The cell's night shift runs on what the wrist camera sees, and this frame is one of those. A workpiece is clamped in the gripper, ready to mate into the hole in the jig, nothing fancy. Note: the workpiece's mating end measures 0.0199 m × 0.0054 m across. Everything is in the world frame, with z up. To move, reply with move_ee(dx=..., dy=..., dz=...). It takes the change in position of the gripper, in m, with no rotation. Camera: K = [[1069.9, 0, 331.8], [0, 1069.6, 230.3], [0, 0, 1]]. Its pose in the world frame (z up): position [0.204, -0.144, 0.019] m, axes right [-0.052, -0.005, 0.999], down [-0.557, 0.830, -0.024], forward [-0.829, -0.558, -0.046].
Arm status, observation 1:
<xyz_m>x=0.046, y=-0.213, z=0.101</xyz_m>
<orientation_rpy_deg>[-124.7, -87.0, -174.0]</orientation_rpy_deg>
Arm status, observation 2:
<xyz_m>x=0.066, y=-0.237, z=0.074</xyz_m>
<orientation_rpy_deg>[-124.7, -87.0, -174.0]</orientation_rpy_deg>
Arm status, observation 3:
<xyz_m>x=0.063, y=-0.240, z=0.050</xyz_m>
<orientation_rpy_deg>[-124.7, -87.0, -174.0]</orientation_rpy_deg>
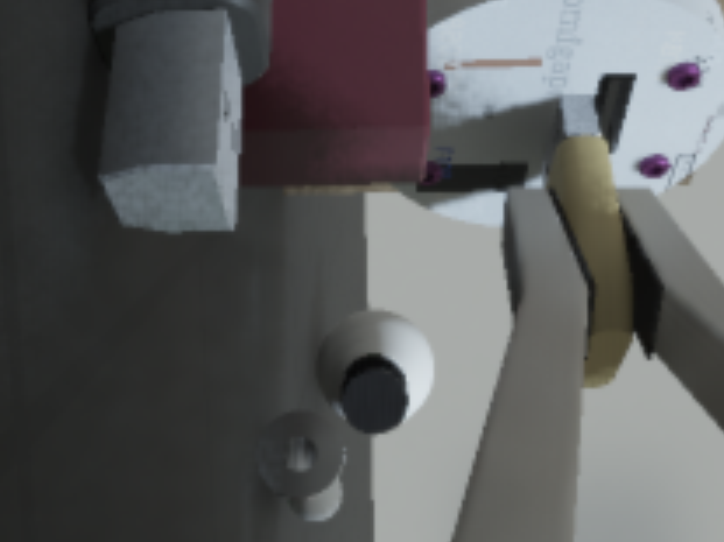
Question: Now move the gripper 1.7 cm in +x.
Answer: move_ee(dx=0.017, dy=0.000, dz=0.000)
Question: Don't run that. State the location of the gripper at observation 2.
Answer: x=0.066, y=-0.237, z=0.074
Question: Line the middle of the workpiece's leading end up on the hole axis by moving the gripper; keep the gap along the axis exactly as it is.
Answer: move_ee(dx=0.004, dy=0.000, dz=0.006)
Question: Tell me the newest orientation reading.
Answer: [-124.7, -87.0, -174.0]
